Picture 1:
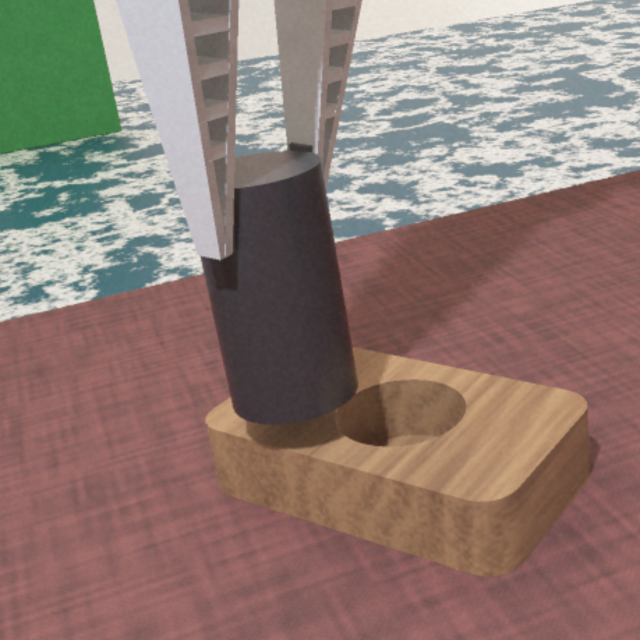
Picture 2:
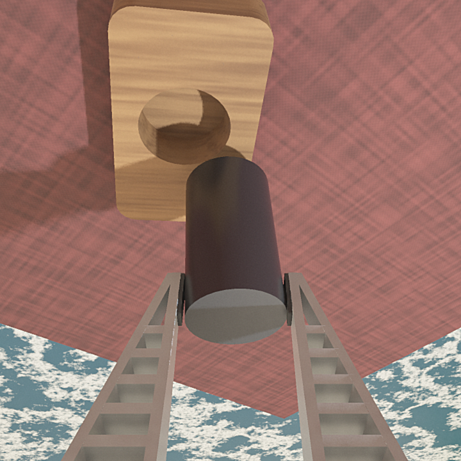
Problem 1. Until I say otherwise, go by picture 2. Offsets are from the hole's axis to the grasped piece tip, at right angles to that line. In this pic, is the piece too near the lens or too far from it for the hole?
Too far

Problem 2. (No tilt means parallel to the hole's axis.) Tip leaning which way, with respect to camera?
Toward the camera.

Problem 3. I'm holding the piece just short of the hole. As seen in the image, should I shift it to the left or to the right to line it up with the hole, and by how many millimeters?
To the left, 14 mm
